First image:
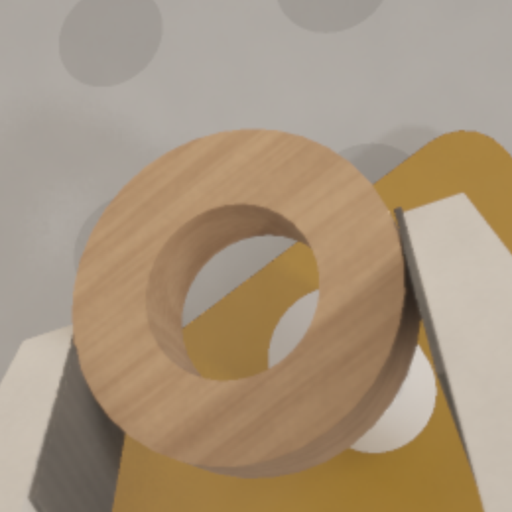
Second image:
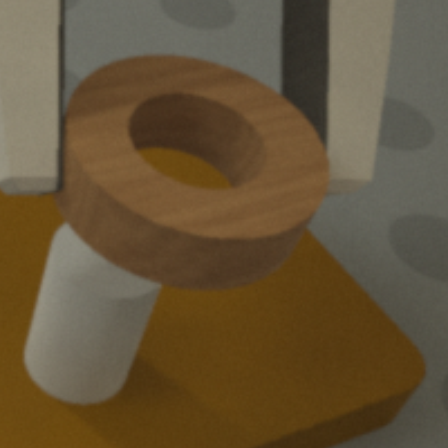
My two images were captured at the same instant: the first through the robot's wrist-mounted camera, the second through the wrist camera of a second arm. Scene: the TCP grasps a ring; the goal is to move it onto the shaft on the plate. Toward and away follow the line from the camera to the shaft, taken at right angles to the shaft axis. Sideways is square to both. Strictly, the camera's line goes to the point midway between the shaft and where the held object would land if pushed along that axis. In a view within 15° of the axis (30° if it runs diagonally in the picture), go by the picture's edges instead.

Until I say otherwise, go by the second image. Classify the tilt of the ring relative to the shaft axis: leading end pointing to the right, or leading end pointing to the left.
Left
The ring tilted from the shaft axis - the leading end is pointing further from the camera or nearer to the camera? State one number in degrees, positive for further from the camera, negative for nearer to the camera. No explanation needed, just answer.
1
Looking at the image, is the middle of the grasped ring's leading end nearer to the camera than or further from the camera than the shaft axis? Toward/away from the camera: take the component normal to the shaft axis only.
Nearer
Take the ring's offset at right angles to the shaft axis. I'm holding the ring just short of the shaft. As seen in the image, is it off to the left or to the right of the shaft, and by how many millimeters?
To the right, 6.2 mm
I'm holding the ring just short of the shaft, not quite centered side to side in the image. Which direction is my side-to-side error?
Rightward.
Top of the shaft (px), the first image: (339, 356)
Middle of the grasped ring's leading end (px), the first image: (260, 315)
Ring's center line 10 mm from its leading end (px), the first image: (232, 292)
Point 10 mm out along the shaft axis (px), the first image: (323, 340)
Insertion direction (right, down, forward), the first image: [0.26, 0.26, 0.93]
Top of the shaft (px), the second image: (109, 254)
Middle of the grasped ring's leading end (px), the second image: (173, 193)
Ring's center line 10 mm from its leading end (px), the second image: (195, 143)
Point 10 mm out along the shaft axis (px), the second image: (123, 209)
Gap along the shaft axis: 16.6 mm
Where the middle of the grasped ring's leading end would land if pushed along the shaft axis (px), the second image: (145, 270)
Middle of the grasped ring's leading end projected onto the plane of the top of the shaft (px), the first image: (293, 344)
